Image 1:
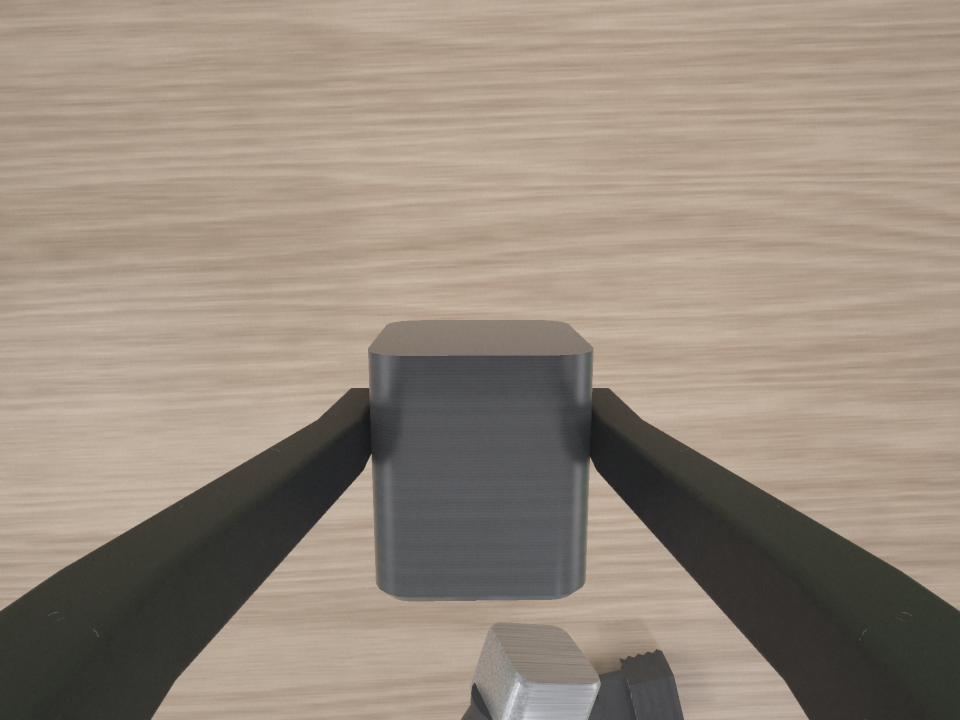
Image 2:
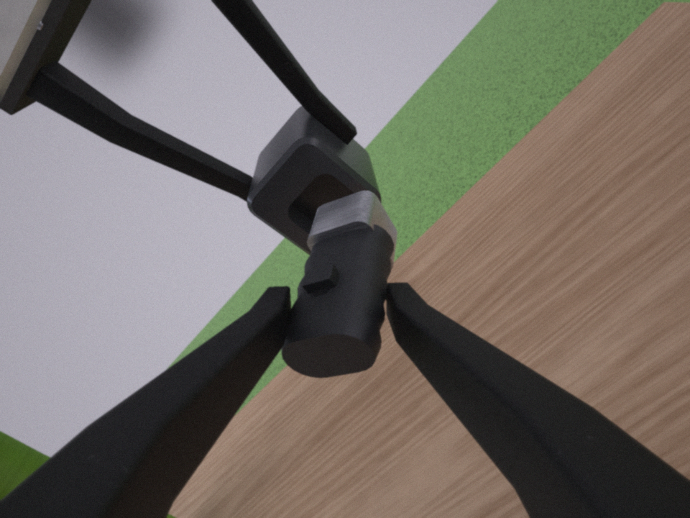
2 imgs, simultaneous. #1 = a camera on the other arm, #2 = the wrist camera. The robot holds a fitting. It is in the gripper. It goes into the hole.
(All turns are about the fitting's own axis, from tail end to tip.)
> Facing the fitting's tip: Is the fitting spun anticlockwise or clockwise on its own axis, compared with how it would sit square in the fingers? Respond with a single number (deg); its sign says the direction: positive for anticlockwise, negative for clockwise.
-28
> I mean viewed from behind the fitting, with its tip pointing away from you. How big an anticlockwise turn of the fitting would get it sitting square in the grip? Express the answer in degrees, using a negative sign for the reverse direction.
-28
